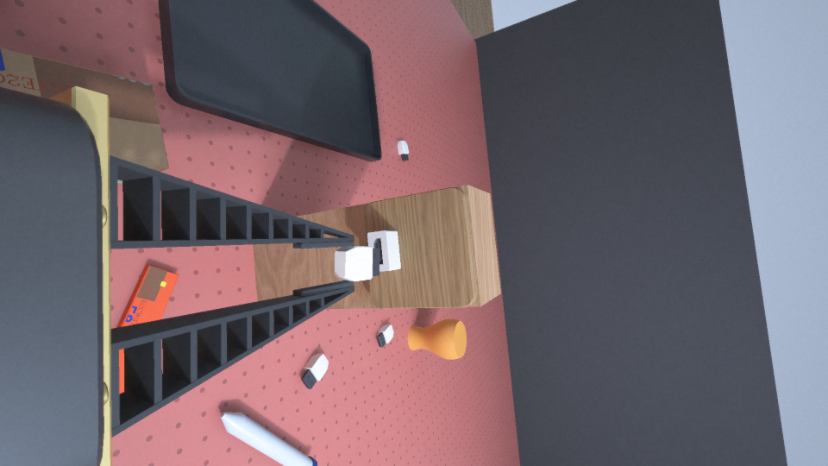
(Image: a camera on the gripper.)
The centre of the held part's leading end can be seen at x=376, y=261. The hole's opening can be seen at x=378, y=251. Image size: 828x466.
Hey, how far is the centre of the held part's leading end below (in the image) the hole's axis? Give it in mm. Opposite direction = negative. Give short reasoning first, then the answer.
Leading end at x=376, y=261, hole at x=378, y=251
Gap along the axis ≈ 7.9 mm
Pushed straight in, it lands at x=384, y=260
Its miss has a component of 9.7 px toward the bottom of the picture
Scale that way ≈ 1.85 px/mm
Offset = 9.7 / 1.85 = 5.2 mm
Answer: 5.2
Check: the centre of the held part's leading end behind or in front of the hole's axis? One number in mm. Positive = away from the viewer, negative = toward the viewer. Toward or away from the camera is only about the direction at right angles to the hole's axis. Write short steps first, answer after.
Leading end at x=376, y=261, hole at x=378, y=251
Gap along the axis ≈ 7.9 mm
Pushed straight in, it lands at x=384, y=260
Its miss has a component of 5.4 px toward the viewer
Scale that way ≈ 1.56 px/mm
Offset = 5.4 / 1.56 = 3.5 mm
Answer: -3.5
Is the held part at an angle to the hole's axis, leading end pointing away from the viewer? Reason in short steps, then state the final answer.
Leading end at x=376, y=261
20 mm back along its center line: x=350, y=263
If it were straight, that would be at x=352, y=264
The difference has a component of 1.7 px away from the viewer
At about 1.72 px/mm, that's 1.7 / 1.72 = 1.0 mm
Its tail end leans asin(1.0 / 20) = 3° that way, so its leading end points toward the viewer
Answer: No
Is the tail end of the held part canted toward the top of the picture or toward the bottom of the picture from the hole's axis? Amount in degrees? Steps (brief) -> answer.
Leading end at x=376, y=261
20 mm back along its center line: x=350, y=263
If it were straight, that would be at x=352, y=264
The difference has a component of 1.6 px toward the top of the picture
At about 2.15 px/mm, that's 1.6 / 2.15 = 0.7 mm
Its tail end leans asin(0.7 / 20) = 2° that way, so its leading end points toward the bottom of the picture
Answer: Up, 2 deg
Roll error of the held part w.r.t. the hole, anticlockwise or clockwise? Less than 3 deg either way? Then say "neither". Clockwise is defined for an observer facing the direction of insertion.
Clockwise
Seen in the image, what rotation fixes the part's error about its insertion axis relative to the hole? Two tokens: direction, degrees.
anticlockwise 6
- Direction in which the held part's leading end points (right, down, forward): [0.50, 0.02, 0.86]
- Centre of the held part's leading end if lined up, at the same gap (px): x=369, y=252
